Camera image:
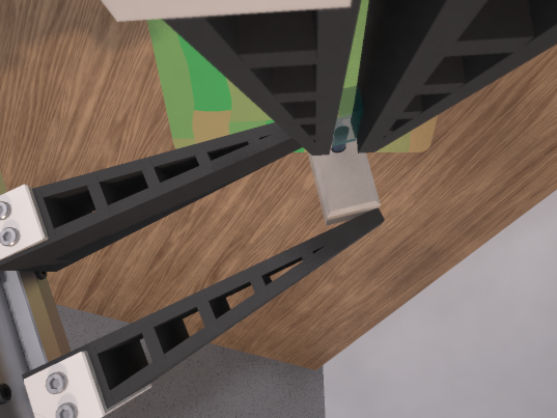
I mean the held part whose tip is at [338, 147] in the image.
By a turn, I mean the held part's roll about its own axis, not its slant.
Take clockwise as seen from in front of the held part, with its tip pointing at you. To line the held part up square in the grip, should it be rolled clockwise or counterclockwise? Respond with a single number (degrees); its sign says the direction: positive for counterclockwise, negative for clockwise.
11
